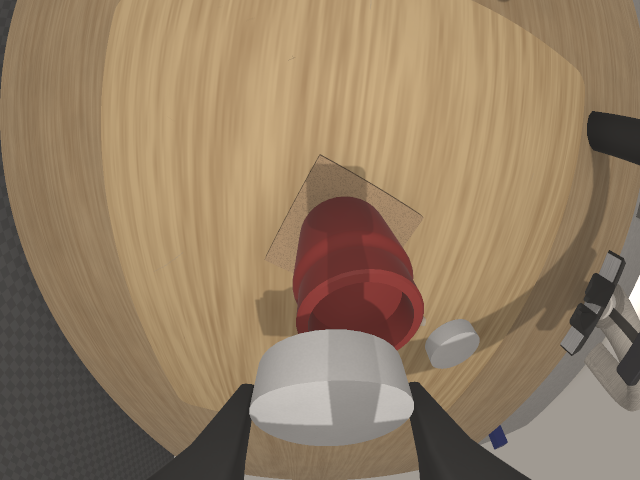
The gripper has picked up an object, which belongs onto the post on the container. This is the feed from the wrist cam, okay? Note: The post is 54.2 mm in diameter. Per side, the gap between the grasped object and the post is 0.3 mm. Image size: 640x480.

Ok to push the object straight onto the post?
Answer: Not yet. Move the object 15.2 mm to the right and 13.6 mm toward the viewer. Then push it straight on.
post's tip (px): (362, 326)
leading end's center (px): (330, 377)
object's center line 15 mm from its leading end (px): (331, 409)
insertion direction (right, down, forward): [-0.01, -0.42, 0.91]
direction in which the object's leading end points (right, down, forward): [0.00, -0.42, 0.91]
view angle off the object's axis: 56°
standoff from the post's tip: 14.6 mm
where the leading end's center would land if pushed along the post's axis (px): (329, 351)
